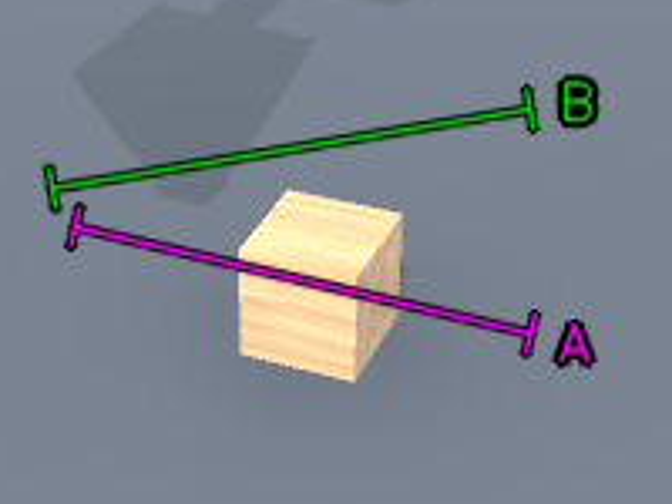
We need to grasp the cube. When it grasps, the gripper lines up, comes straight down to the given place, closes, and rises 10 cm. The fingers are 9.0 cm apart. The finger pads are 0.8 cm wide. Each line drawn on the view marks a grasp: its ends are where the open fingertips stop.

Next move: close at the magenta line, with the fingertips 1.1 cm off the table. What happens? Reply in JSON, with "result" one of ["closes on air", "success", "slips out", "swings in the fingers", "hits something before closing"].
{"result": "success"}
